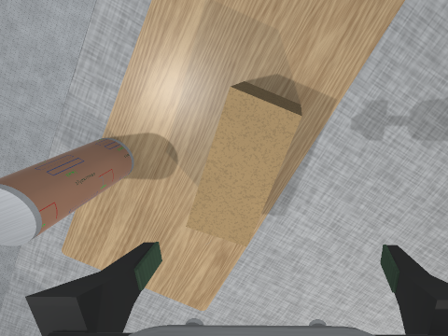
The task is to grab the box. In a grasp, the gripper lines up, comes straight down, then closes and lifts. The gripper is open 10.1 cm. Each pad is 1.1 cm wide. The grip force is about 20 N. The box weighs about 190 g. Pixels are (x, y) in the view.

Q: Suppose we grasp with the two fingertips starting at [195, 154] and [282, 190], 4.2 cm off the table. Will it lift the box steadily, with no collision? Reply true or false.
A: true
